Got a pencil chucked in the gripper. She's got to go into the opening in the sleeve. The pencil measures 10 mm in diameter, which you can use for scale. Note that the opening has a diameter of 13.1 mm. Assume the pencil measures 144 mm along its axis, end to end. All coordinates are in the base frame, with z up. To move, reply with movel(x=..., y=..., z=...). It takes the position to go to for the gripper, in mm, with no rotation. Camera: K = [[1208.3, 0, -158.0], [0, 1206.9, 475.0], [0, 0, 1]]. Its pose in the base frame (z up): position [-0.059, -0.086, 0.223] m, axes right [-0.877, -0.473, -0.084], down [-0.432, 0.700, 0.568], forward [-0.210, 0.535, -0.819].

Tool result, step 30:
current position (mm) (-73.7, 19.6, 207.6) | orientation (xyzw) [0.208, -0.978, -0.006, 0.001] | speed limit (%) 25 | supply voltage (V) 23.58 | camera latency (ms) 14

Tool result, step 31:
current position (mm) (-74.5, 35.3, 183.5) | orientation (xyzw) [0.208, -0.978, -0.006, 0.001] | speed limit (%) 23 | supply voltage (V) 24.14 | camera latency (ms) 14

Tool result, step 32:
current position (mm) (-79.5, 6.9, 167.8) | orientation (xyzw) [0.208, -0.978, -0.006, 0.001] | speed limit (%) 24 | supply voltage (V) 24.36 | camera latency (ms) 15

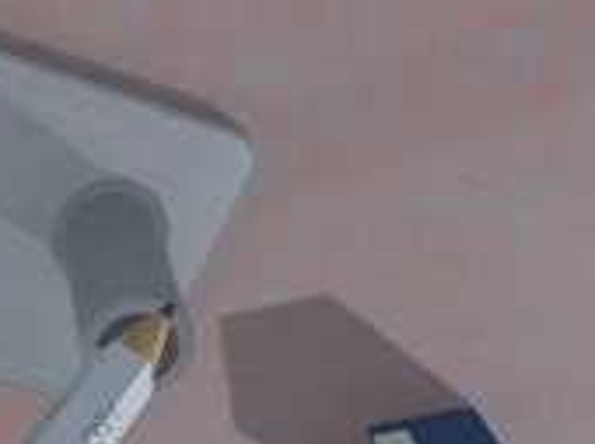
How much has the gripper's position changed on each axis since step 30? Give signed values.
(-5.8, -12.7, -39.8)

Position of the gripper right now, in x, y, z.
(-79.5, 6.9, 167.8)

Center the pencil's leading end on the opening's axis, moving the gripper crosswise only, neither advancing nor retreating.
movel(x=-84.8, y=20.0, z=167.8)
